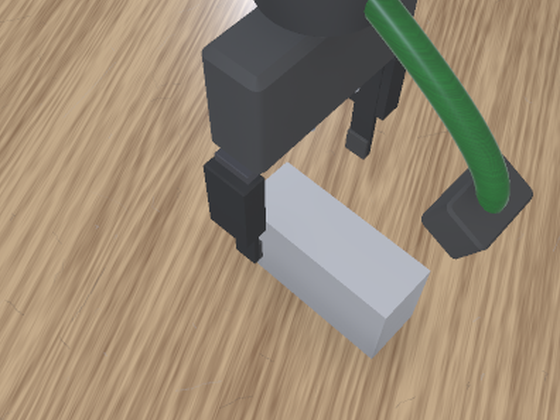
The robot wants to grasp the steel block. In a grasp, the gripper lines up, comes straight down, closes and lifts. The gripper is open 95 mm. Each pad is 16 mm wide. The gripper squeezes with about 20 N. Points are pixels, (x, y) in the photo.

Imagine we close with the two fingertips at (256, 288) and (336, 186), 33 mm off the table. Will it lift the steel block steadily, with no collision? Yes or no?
No
